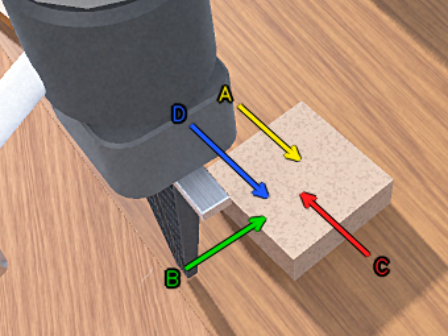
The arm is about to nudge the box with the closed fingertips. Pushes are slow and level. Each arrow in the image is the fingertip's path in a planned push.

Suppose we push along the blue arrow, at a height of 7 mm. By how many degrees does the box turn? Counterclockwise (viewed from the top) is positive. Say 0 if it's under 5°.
18
